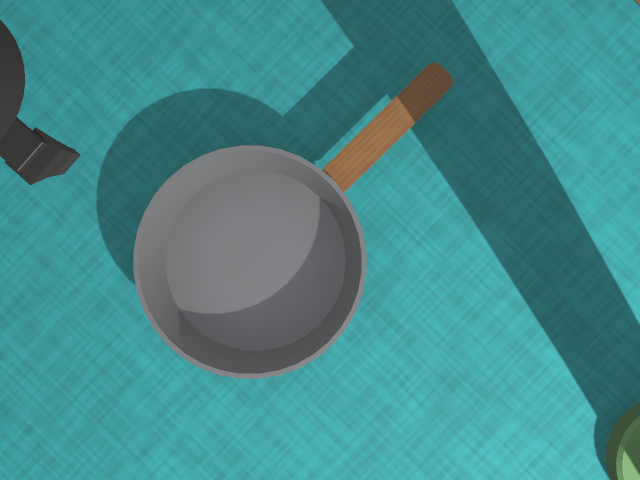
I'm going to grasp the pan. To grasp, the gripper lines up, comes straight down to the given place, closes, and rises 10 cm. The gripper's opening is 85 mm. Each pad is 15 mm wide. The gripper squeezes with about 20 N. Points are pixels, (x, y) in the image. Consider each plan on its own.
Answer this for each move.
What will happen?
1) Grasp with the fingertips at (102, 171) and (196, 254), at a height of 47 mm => The fingers miss it, and close on air.
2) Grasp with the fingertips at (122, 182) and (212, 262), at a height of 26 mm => It swings in the fingers, since they grip too far from its center of mass.
